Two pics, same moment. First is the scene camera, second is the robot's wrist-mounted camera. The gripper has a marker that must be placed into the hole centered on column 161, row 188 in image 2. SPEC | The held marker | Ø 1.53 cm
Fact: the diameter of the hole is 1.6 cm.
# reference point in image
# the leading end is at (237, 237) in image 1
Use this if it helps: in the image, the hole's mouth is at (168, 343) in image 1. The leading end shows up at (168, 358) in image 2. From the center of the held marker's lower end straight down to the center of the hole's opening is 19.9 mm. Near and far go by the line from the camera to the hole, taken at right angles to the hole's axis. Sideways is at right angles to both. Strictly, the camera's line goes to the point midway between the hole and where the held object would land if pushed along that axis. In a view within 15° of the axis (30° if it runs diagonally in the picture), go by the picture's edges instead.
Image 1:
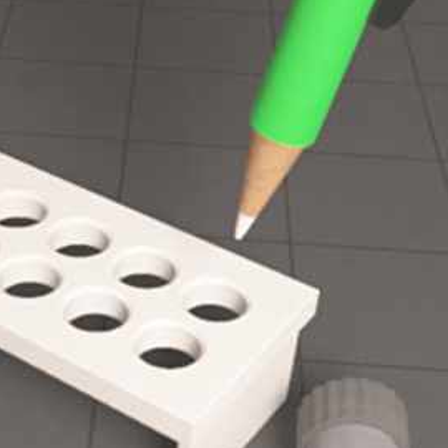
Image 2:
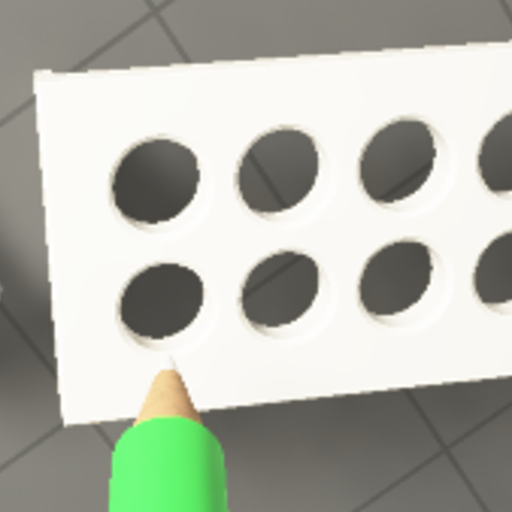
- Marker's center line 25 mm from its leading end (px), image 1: (274, 147)
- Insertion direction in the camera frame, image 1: [-0.03, 0.74, 0.67]
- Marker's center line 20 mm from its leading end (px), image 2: (168, 424)
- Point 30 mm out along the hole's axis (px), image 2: (196, 235)
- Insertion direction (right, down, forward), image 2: [-0.17, -0.34, 0.92]
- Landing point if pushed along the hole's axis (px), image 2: (148, 318)
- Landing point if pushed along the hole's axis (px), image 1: (229, 302)
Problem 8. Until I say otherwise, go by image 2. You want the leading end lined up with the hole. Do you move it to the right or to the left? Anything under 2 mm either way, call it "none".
Right
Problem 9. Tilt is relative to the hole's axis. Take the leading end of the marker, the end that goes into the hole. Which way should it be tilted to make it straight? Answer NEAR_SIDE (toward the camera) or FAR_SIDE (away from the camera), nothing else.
FAR_SIDE
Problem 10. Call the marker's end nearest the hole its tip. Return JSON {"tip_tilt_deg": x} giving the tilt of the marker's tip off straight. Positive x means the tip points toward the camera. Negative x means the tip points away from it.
{"tip_tilt_deg": 2}
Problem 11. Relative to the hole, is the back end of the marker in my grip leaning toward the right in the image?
No
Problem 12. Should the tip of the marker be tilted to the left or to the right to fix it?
The tip should be tilted to the left.
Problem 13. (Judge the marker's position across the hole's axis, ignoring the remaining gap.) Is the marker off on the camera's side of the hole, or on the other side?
the other side
